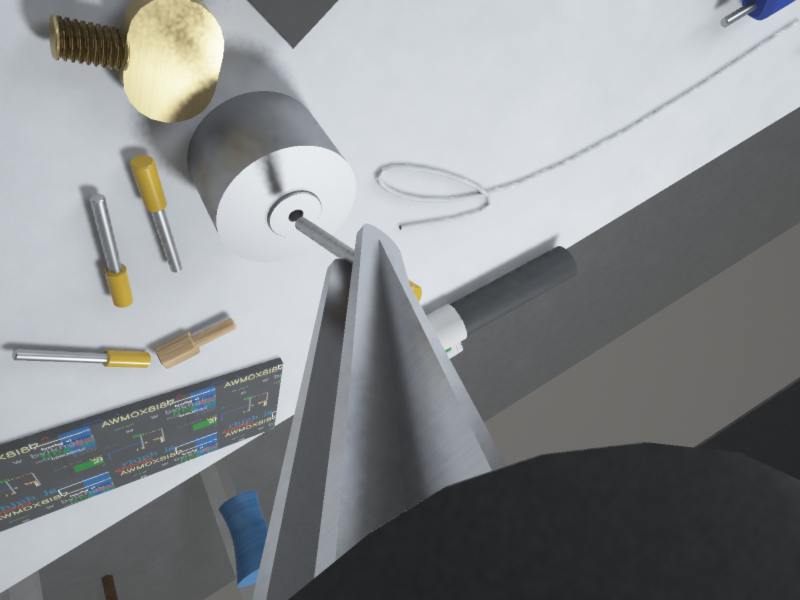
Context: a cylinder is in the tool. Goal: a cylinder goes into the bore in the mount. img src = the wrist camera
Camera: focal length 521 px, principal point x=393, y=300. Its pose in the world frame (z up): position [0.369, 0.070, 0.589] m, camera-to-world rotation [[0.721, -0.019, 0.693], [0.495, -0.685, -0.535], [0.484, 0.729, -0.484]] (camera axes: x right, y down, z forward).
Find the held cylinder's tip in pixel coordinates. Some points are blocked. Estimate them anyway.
x=300, y=223
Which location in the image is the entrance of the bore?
x=296, y=215
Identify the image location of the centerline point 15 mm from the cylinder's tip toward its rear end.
x=330, y=243
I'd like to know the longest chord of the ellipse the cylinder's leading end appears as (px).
11
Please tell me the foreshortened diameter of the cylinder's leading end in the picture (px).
9
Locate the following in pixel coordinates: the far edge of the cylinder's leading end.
x=302, y=226
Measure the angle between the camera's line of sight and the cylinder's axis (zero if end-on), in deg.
41
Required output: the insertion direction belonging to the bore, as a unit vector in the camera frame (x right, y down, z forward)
[-0.48, -0.73, 0.48]
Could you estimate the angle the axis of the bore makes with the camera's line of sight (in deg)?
48
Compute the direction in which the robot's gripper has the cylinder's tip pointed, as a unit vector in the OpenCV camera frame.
[-0.67, -0.46, 0.58]
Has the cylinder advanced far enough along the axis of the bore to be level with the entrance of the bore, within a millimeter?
no
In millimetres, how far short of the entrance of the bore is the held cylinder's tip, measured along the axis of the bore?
8.3 mm
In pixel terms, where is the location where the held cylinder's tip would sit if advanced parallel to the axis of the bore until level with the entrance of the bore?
x=289, y=205
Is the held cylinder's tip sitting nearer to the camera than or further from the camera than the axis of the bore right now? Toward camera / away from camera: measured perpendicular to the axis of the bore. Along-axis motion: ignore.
nearer
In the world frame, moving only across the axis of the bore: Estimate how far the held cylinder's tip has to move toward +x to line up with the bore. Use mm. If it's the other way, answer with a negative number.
4.1
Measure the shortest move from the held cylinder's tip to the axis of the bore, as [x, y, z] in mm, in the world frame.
[4.1, -3.7, 0.0]
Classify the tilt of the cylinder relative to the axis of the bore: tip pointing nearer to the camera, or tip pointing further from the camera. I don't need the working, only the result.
further
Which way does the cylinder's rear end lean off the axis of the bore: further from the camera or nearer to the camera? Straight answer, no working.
nearer
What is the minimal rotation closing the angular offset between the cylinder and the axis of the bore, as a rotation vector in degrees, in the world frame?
[19, -4, 0]
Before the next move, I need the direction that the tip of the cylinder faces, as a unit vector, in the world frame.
[-0.07, -0.33, -0.94]
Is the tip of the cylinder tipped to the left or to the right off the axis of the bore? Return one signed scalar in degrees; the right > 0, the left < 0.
-17
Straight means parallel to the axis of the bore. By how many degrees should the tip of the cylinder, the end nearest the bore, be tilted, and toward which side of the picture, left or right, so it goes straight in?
17° to the right
